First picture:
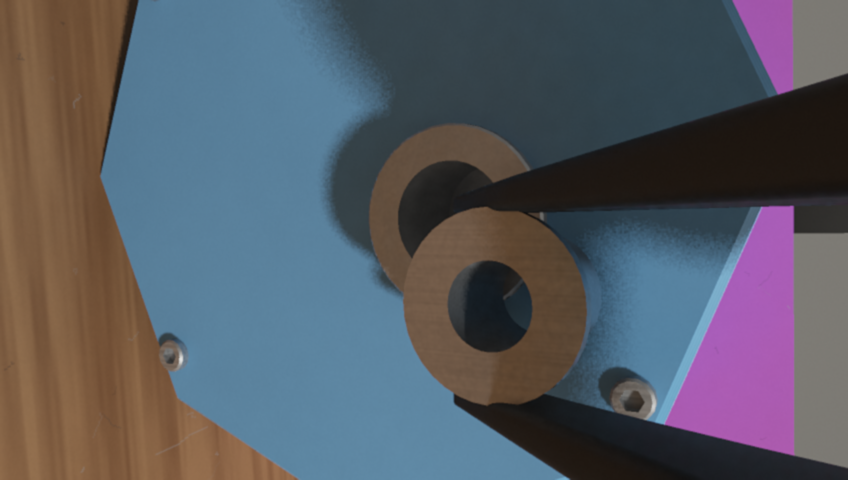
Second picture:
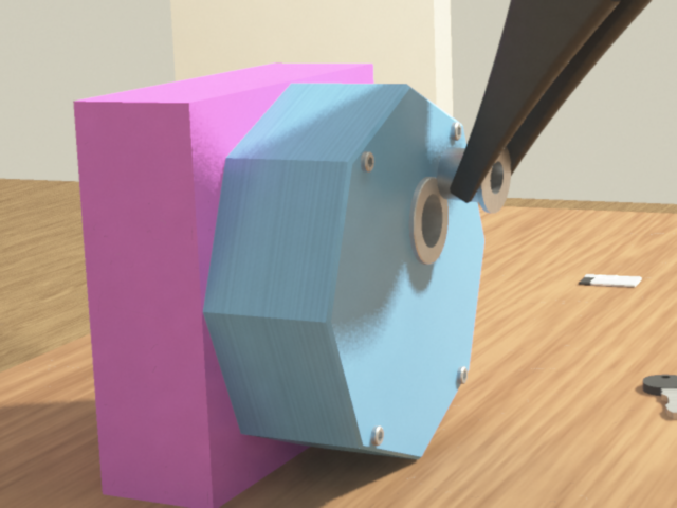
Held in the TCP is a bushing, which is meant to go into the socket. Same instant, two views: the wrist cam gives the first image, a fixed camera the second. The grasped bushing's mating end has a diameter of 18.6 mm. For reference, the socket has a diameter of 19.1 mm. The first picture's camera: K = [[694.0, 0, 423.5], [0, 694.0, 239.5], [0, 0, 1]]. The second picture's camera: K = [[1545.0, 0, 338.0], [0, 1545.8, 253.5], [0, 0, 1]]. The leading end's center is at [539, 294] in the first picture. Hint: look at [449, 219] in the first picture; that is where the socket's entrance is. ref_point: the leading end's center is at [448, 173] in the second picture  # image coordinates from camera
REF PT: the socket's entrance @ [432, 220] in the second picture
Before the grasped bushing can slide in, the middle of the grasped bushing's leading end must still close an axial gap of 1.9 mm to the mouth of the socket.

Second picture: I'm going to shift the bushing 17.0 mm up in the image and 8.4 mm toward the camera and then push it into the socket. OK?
No. That move goes the wrong way. Tilt the bushing's tail end 3° up in the image and 3° away from the camera, pivoting on its leading end. Shift the bushing 17.0 mm down in the image and 8.4 mm toward the camera. Then slide it straight in.
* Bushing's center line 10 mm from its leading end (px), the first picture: [514, 300]
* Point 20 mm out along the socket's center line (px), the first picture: [388, 225]
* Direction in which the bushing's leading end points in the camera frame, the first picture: [0.49, -0.01, 0.87]
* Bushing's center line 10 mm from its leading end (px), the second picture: [474, 175]
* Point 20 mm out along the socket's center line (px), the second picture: [485, 223]
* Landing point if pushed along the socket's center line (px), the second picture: [443, 173]
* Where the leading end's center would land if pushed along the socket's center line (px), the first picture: [543, 292]

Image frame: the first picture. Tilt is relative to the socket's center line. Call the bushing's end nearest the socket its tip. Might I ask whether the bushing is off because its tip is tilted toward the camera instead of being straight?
Yes

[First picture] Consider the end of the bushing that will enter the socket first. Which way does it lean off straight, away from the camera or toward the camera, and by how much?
Toward the camera, 2°
